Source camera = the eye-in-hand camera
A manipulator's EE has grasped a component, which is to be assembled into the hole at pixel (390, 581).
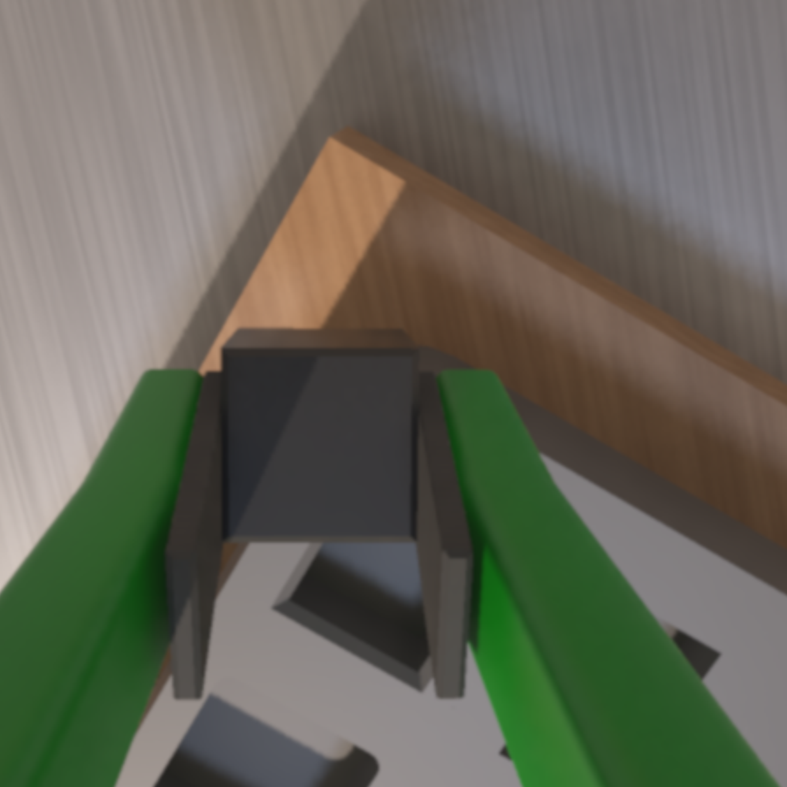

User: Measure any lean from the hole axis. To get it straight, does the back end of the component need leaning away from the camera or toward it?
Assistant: Away from the camera

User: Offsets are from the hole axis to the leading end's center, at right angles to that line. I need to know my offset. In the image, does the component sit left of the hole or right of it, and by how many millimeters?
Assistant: Left of it, 12 mm

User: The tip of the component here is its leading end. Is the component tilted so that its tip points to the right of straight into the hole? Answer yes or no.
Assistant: no

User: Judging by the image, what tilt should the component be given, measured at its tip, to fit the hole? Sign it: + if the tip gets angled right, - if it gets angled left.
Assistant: 4°

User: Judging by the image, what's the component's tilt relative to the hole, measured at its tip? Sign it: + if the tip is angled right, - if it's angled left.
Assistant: -4°

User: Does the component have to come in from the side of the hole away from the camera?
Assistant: No

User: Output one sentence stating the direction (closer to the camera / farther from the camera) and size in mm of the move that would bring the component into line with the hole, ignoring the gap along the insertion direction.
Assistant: Move it 21 mm farther from the camera.

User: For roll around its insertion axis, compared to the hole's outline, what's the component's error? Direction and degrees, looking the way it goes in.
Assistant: Counterclockwise 30°
